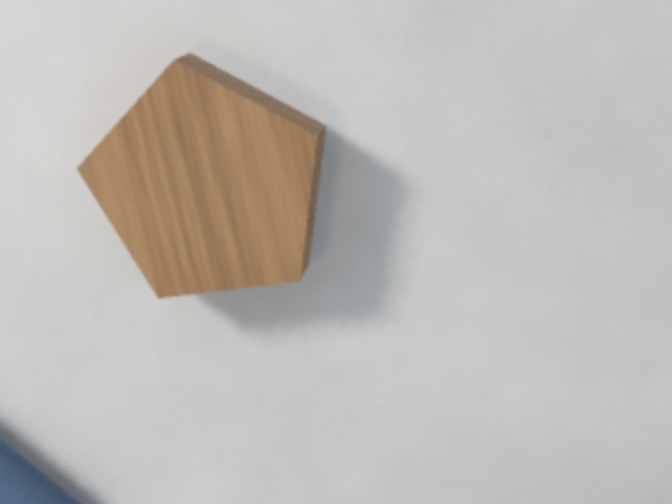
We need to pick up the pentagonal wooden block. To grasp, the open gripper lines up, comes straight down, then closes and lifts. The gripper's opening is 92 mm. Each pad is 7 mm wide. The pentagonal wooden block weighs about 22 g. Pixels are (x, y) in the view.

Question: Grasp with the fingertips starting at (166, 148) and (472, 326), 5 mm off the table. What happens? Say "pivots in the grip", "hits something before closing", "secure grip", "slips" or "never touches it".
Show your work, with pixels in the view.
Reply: Way in: a finger hits the pentagonal wooden block at (157, 145).
Answer: hits something before closing
